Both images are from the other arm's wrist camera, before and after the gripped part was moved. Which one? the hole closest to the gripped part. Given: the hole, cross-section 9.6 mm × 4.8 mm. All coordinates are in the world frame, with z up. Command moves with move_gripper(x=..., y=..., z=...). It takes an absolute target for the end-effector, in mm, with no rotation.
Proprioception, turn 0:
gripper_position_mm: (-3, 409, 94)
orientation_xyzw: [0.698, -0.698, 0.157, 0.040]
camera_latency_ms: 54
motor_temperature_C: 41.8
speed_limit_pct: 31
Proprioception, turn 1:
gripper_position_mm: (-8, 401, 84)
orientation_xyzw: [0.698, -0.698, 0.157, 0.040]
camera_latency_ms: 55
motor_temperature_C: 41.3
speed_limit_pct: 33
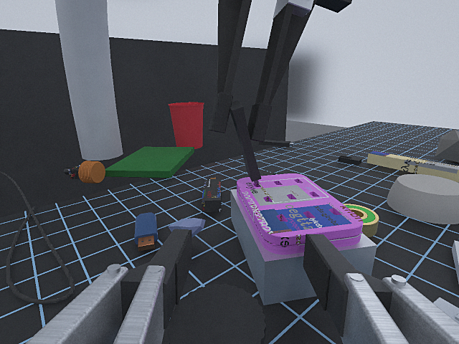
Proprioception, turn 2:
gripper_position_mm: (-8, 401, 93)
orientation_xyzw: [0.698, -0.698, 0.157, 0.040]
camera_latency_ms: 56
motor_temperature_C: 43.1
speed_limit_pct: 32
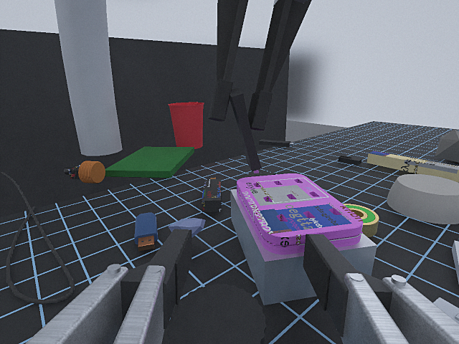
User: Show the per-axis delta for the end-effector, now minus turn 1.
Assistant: (0, 0, 9)

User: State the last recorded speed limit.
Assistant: 32%

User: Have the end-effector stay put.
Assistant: move_gripper(x=-8, y=401, z=93)
